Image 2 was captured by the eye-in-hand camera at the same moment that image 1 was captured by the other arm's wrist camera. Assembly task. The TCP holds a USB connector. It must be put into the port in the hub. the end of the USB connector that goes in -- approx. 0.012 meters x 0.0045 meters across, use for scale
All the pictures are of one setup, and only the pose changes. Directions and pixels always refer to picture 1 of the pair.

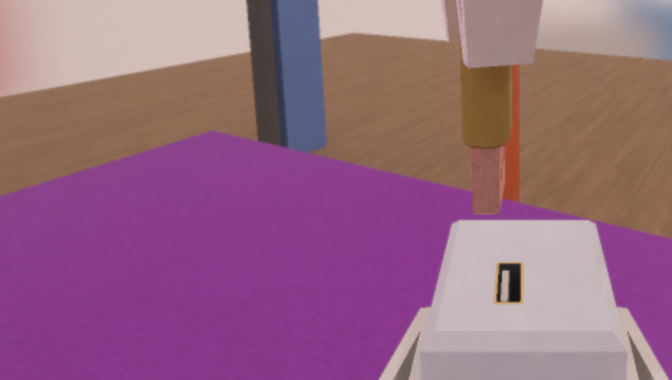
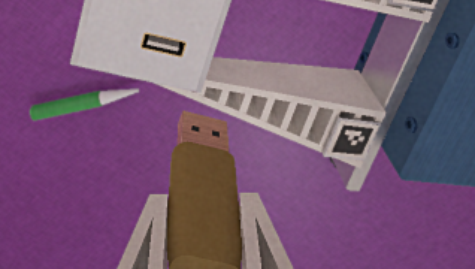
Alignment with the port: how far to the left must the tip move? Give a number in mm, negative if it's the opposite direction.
-4
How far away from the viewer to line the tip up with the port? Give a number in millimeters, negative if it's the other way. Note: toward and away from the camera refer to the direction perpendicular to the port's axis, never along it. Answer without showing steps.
+12
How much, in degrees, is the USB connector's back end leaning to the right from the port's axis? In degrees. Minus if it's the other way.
0
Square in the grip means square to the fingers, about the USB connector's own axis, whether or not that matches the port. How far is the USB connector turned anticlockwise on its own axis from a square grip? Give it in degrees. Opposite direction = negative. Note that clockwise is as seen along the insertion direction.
-18
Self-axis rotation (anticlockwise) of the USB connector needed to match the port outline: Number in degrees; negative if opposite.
+2
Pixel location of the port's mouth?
(509,281)
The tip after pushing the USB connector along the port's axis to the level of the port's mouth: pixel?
(491,327)
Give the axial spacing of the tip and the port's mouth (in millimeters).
26 mm

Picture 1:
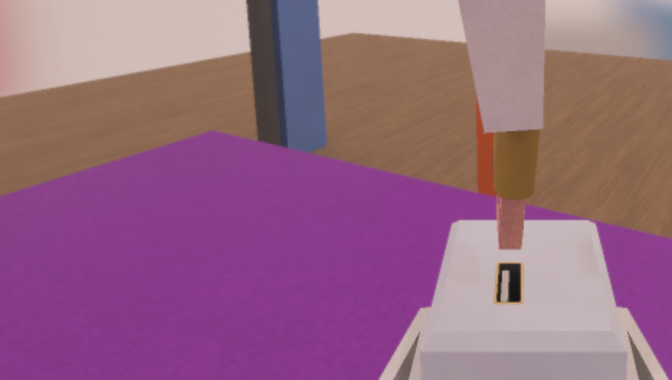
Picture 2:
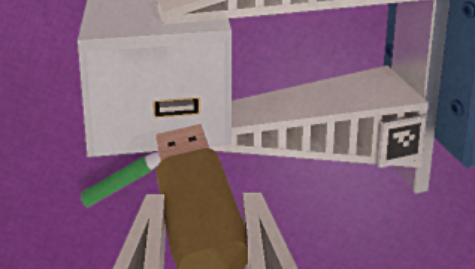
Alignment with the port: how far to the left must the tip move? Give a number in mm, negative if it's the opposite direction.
0
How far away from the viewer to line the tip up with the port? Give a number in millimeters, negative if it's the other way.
0
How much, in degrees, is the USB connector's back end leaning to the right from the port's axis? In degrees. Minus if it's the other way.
+4
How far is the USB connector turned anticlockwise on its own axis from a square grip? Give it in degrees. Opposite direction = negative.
+6
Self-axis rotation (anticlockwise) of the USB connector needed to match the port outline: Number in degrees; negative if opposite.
-5
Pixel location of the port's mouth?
(509,281)
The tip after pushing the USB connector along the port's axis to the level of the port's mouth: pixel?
(508,281)
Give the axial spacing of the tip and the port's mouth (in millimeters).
12 mm

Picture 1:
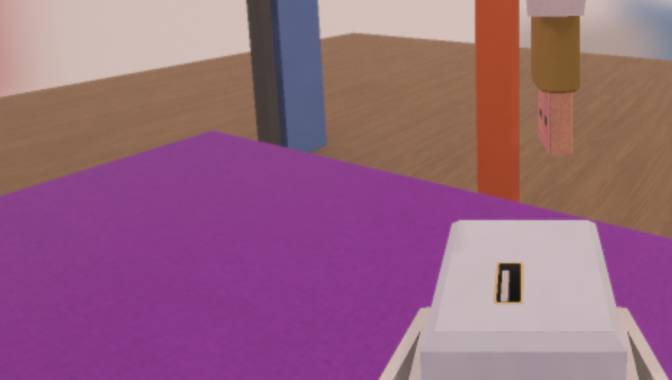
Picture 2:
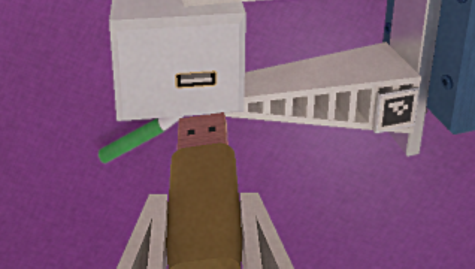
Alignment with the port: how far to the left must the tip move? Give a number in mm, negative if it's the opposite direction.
+9
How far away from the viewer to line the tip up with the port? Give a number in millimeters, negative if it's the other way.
-1
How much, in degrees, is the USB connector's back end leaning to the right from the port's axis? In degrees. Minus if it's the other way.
-1
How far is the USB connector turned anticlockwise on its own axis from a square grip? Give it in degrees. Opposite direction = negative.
+9
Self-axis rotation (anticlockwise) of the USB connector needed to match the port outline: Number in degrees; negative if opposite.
-9
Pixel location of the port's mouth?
(509,281)
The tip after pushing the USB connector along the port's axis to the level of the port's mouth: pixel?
(553,280)
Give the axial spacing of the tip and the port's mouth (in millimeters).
30 mm

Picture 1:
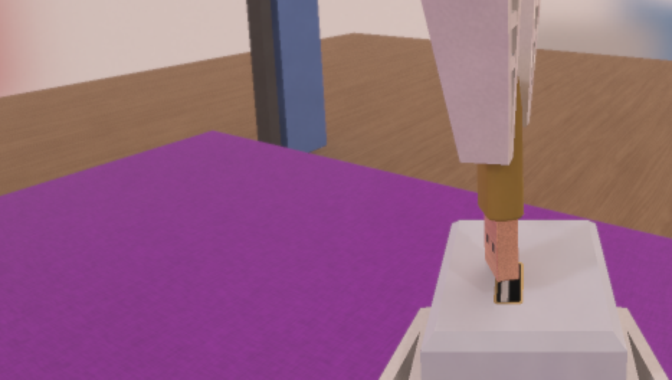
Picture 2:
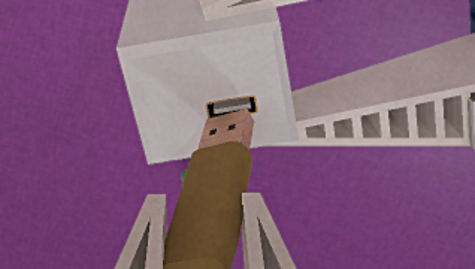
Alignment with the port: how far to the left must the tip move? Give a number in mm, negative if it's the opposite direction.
-2
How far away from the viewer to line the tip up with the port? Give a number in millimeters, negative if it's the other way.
-1
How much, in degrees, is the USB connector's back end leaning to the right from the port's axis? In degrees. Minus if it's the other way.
-1
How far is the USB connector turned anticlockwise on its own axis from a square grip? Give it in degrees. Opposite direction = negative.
+27
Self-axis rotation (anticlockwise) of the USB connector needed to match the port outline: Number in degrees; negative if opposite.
-17
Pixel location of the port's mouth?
(509,281)
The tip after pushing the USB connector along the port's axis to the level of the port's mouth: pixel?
(501,279)
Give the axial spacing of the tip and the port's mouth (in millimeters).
2 mm

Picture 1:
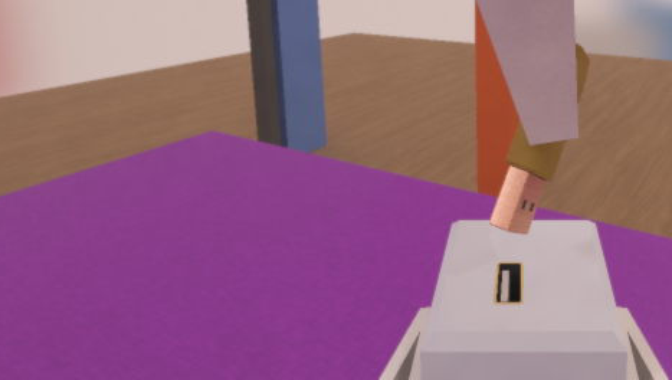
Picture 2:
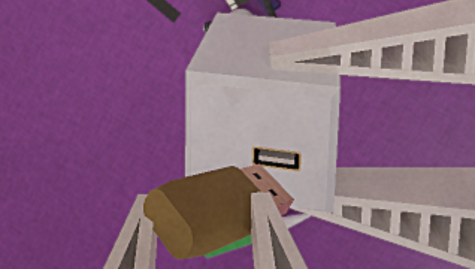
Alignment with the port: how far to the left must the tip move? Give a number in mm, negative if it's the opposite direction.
0
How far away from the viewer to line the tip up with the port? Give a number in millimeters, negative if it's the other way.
0
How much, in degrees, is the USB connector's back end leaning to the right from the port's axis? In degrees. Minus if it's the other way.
+21
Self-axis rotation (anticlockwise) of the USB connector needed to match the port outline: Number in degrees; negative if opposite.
+25
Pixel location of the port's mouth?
(509,281)
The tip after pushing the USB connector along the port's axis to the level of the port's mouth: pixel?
(508,281)
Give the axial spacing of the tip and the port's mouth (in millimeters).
12 mm
